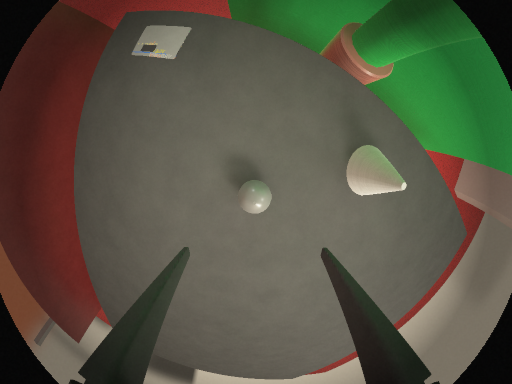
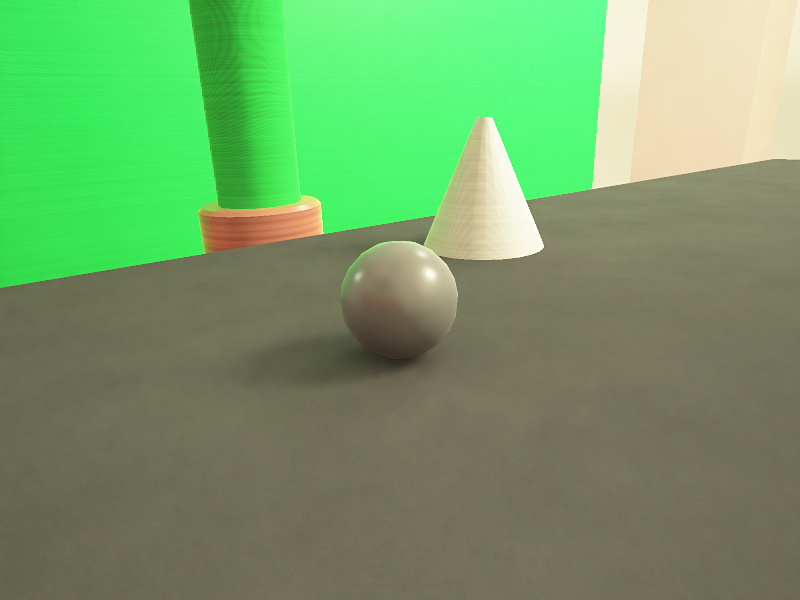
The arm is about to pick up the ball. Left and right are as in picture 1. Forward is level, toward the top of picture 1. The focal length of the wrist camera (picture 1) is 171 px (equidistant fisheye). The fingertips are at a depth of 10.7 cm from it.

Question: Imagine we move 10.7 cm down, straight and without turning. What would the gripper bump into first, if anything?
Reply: Nothing

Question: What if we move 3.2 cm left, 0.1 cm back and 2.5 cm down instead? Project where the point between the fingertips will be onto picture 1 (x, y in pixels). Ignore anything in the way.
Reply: [214, 234]

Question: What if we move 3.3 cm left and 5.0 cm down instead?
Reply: [219, 219]
